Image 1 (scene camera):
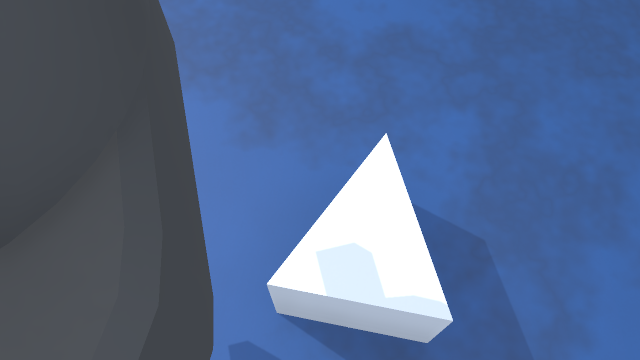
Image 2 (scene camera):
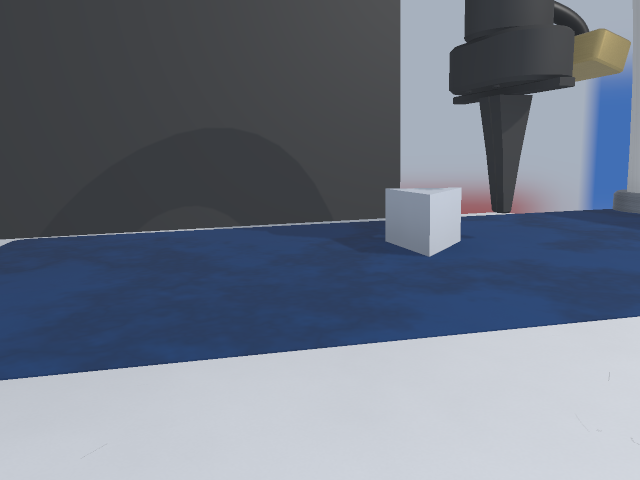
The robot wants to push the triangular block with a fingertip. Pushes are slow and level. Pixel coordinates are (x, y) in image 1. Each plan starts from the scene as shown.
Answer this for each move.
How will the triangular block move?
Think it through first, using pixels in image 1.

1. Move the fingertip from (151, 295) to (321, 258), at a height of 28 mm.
Center of mass: (363, 259)
Looking along the push, its line passes 1 mm left of the center of mass.
The fingertip meets that side 49° from head-on, so it slides along it, and the force ends up right of the center of mass.
That turns it counterclockwise.
Answer: It slides, and turns counterclockwise by about 25° (seen from above).

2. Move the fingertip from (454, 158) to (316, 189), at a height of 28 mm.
Center of mass: (363, 259)
Looking along the push, its line passes 27 mm right of the center of mass.
Pushing on the right turns it counterclockwise.
Answer: It slides, and turns counterclockwise by about 45° (seen from above).

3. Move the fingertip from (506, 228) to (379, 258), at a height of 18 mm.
Center of mass: (363, 259)
The line of the push goes through the center of mass.
That leaves almost no lever to turn it.
Answer: It slides along with almost no turn.
